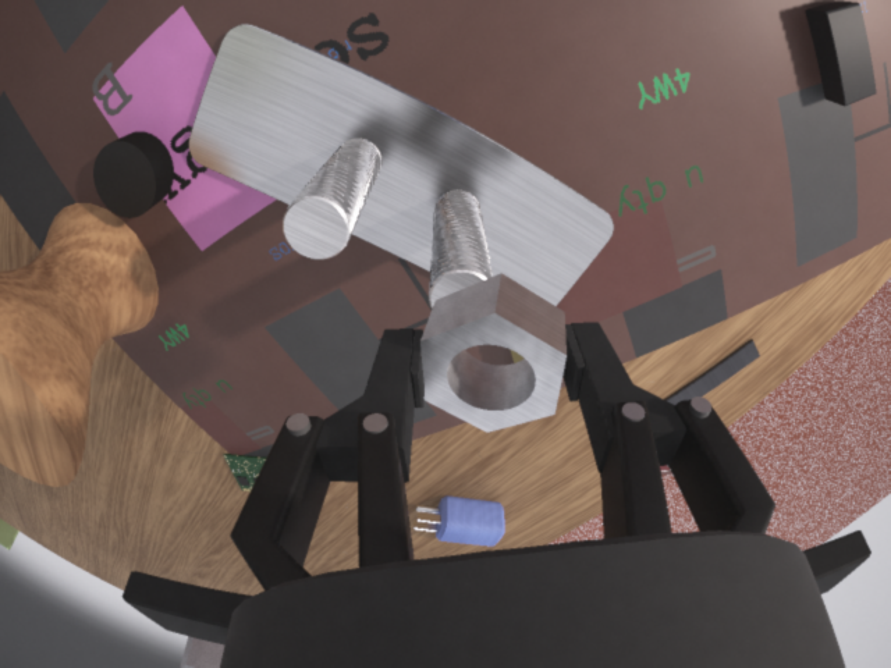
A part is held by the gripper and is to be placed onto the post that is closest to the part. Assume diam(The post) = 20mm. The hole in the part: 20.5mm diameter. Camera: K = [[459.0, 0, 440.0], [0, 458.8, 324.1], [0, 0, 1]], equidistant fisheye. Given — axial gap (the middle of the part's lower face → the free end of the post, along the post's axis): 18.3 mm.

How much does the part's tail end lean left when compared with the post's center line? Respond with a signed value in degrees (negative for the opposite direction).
10

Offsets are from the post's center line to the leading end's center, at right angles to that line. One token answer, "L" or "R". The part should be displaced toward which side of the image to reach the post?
L
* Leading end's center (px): (498, 335)
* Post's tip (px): (462, 299)
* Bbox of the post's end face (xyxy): [431, 272, 493, 324]
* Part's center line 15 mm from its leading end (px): (491, 374)
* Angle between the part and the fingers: 10°
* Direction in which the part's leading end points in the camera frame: [0.19, -0.58, 0.79]
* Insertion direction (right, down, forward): [0.01, -0.59, 0.81]
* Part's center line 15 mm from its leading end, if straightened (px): (503, 374)
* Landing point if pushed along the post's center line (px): (492, 296)
